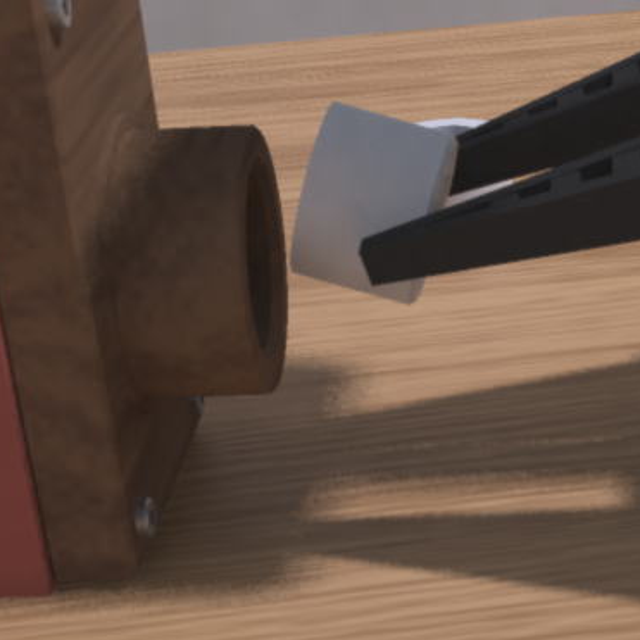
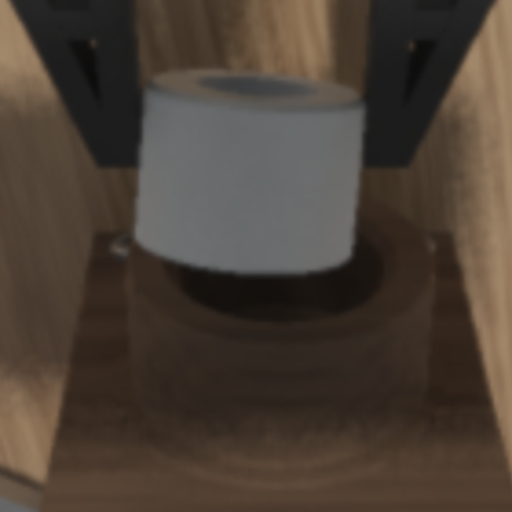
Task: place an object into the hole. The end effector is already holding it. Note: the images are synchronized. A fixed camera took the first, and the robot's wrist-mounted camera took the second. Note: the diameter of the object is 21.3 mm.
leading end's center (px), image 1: [314, 187]
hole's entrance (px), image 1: [265, 260]
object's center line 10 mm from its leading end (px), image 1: [392, 209]
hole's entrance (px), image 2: [279, 254]
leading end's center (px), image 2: [243, 241]
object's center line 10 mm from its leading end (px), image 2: [251, 142]
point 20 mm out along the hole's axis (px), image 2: [281, 84]
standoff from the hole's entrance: 6.5 mm
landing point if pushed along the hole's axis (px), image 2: [243, 296]
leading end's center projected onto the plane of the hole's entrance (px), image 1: [261, 189]
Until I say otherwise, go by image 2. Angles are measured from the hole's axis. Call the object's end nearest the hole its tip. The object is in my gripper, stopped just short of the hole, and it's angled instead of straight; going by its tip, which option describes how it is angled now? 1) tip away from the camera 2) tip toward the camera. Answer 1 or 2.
2
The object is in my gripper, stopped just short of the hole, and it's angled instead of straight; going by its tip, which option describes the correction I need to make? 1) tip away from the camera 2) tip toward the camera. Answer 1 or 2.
1
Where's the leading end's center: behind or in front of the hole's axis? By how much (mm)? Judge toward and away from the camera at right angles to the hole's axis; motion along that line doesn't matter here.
7.8 mm in front
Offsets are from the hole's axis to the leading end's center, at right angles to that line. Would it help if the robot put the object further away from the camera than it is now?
Yes
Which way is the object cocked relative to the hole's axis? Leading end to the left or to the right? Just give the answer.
left
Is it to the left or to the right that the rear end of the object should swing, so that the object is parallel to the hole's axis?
left
